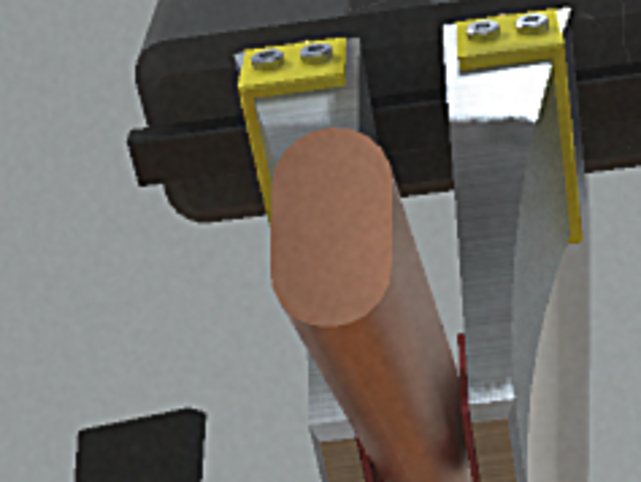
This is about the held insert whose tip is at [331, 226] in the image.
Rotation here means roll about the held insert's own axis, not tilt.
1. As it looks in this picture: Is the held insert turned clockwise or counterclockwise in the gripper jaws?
clockwise
